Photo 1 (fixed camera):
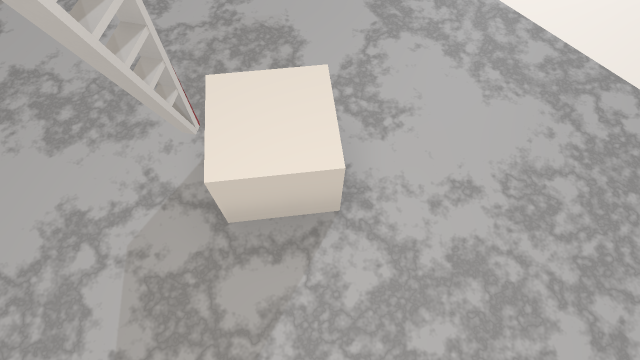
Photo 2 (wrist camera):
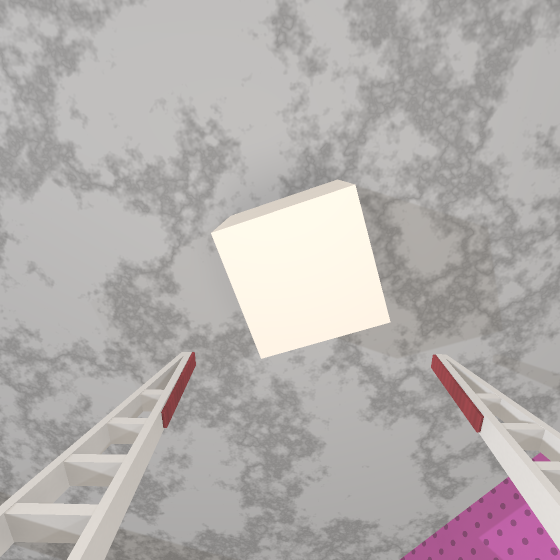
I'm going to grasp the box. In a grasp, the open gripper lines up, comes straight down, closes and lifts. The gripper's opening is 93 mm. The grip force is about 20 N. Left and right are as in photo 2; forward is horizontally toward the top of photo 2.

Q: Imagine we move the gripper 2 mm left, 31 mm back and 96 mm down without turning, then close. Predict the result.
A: A finger catches its edge, and pushes it aside.

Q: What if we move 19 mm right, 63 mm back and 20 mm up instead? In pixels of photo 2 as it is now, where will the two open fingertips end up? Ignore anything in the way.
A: (243, 522) and (479, 527)

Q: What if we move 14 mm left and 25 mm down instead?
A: (179, 329) and (379, 331)

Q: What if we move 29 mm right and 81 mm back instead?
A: (270, 509) and (470, 513)

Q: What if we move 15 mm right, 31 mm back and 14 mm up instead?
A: (232, 446) and (475, 450)
